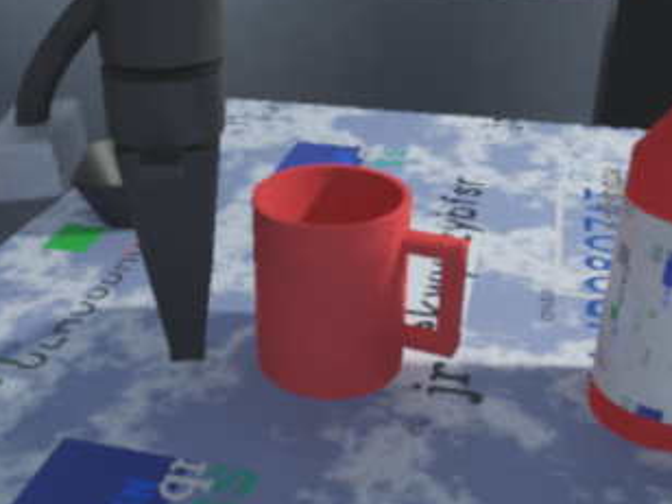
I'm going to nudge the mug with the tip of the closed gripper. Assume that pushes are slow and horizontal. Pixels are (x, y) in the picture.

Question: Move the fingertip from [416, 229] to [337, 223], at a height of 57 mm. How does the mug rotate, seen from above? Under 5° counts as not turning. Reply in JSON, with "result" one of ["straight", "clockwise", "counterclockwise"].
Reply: {"result": "counterclockwise"}
